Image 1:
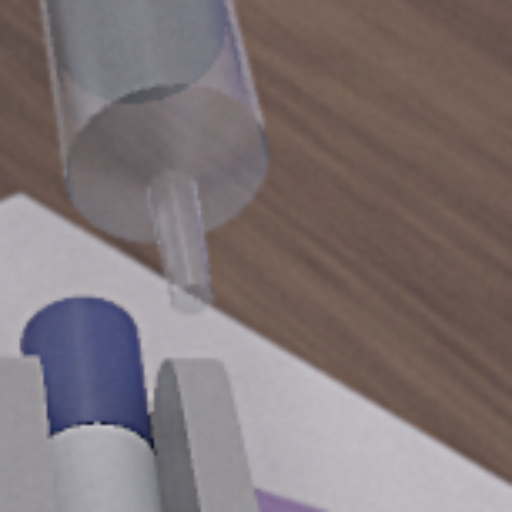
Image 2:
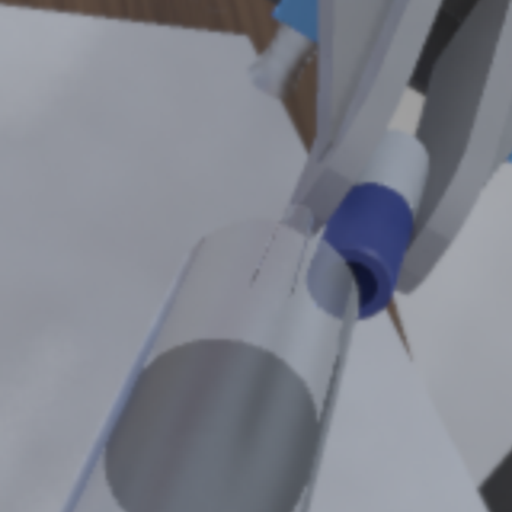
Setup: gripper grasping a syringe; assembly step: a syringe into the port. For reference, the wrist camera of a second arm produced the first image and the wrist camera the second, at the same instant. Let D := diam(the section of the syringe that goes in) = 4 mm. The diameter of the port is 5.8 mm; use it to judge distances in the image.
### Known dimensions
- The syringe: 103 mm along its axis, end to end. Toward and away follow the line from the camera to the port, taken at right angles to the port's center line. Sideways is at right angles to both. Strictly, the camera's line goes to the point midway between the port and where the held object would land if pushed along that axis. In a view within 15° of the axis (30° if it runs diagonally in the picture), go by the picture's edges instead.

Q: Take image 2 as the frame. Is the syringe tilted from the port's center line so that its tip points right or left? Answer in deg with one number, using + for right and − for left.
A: -2
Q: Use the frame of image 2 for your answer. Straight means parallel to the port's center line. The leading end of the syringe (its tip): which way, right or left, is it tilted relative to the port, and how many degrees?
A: Left, 2°
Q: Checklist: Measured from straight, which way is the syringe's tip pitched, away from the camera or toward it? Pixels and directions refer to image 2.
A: The tip is pitched 2° away from the camera.
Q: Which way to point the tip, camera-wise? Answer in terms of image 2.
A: Toward the camera.
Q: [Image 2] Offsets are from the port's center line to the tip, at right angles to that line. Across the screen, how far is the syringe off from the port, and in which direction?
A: 7.5 mm to the left
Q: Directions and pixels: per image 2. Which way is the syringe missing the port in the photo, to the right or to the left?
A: It's missing it to the left.
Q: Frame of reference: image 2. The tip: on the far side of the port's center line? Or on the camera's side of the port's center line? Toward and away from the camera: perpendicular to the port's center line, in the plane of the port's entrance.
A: camera's side
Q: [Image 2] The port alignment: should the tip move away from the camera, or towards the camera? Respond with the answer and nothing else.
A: away
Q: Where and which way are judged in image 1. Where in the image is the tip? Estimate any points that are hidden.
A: (192, 300)
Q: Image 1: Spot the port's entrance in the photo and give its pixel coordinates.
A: (79, 337)
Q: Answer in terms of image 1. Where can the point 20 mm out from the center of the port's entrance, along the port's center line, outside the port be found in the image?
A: (63, 179)
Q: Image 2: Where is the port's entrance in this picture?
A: (349, 284)
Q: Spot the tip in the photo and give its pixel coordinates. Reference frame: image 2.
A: (297, 217)
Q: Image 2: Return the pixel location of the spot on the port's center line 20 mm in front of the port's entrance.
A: (309, 400)
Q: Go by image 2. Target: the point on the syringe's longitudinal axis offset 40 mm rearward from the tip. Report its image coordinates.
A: (205, 467)
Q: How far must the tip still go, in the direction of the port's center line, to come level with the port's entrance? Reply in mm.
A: 0.2 mm
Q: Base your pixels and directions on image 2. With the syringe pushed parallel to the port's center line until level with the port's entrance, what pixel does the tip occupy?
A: (297, 216)
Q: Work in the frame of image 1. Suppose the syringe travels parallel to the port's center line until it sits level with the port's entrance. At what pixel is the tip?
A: (193, 302)
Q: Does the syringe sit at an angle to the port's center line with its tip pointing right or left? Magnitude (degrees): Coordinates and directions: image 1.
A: right, 1°
